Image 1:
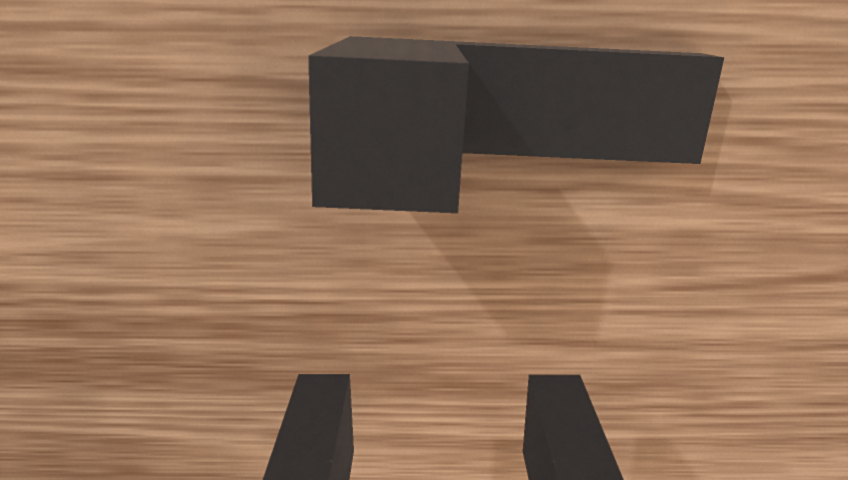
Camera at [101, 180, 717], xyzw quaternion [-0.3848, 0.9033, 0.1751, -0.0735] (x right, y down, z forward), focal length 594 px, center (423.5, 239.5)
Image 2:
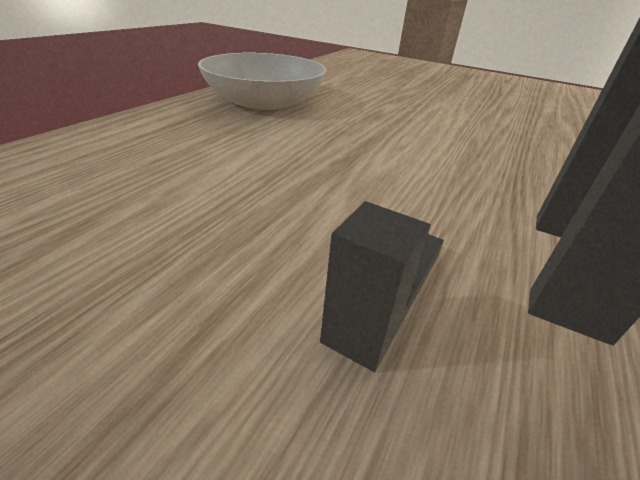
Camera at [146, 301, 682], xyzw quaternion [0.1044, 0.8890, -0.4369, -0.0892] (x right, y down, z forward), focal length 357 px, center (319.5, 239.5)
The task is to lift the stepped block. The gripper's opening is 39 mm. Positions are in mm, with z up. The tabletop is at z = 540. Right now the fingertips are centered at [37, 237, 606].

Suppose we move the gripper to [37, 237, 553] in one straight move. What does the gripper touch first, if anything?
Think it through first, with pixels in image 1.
Path of the gripper's tip: [438, 410] to [435, 300]
Height above the table: 66 mm to 13 mm
Nothing is in the way.
Answer: Nothing
